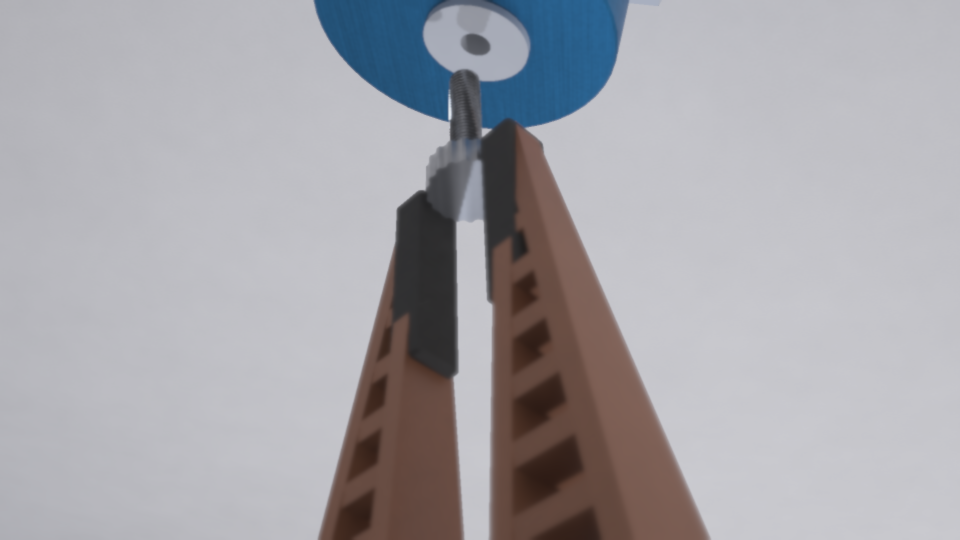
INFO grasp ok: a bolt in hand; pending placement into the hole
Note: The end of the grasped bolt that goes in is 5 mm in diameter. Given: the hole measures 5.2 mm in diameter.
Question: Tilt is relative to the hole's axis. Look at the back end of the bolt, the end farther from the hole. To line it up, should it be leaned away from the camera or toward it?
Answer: Away
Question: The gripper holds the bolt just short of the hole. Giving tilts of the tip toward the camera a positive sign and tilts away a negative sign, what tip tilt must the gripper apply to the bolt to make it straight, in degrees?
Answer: +17.7°
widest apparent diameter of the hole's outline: 31 px
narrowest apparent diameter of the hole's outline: 21 px
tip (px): (464, 80)
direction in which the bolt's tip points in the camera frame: [-0.02, -0.71, 0.70]
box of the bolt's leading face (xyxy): [449, 68, 479, 93]
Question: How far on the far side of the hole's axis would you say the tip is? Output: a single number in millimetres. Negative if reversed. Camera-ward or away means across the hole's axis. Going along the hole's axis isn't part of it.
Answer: -1.1
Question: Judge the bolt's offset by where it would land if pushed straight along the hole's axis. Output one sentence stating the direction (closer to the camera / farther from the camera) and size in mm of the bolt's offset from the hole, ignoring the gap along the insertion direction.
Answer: The bolt is 1.1 mm closer to the camera.
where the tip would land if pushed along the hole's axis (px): (476, 40)
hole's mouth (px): (475, 44)
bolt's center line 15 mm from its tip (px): (466, 138)
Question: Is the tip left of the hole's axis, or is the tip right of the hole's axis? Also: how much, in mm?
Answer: 0.0 mm
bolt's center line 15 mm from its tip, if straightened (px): (441, 154)
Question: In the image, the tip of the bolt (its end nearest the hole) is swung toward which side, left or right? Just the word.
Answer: left
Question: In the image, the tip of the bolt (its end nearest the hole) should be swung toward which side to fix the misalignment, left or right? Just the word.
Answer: right
